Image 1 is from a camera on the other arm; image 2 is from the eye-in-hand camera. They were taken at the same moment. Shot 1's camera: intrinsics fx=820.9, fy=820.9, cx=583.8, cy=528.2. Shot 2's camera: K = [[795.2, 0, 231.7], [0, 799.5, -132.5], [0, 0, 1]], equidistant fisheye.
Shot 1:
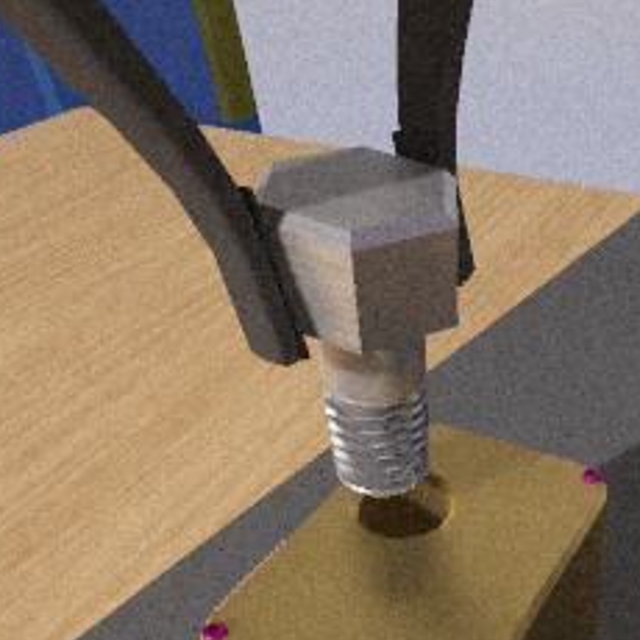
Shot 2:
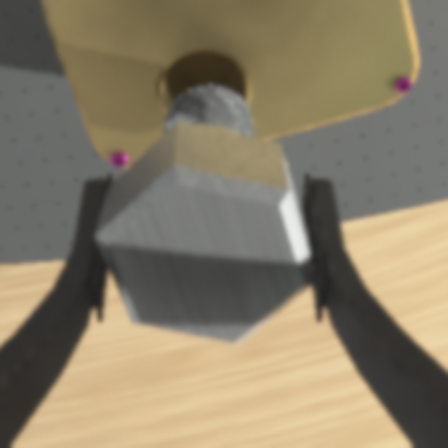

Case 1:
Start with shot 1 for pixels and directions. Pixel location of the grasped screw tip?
[383, 466]

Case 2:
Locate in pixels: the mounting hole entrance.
[405, 502]

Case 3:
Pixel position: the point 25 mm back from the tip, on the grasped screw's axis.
[374, 367]

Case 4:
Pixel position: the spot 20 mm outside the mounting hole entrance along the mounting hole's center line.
[393, 426]

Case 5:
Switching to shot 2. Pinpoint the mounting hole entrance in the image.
[203, 92]

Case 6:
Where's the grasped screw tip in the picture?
[208, 124]

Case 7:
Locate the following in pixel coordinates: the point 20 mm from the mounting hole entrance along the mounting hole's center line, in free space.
[203, 133]

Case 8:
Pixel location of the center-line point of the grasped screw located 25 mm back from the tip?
[208, 173]

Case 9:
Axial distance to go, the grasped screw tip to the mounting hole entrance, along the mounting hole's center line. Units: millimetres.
8.4 mm

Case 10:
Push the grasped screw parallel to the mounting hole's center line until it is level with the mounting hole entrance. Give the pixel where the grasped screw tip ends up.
[208, 108]

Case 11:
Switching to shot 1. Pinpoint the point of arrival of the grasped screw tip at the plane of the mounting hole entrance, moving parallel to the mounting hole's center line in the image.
[388, 497]

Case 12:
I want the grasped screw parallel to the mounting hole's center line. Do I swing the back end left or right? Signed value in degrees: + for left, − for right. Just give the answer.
3

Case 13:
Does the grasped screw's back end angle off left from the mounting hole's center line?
No

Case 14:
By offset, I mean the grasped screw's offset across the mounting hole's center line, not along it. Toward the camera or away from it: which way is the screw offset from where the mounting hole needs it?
Away

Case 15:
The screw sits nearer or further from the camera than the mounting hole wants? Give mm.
Further, 2.6 mm.

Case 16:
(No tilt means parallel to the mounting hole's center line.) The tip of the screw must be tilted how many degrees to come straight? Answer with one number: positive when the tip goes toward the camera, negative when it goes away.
+4°

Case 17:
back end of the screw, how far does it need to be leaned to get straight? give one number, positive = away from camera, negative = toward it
+4°

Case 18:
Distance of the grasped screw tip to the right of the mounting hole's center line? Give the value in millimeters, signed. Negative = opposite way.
-3.2

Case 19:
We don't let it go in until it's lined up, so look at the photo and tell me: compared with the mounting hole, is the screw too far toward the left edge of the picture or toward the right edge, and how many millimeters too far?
Toward the left edge, 3.2 mm
